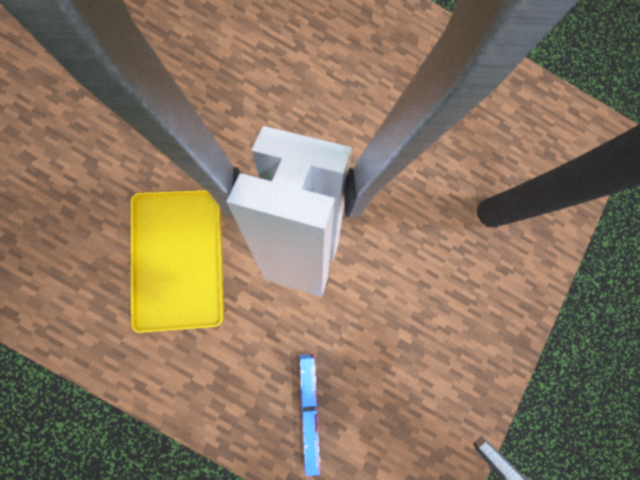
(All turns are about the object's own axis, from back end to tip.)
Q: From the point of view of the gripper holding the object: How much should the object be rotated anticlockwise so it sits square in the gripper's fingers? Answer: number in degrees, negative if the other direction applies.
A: 19
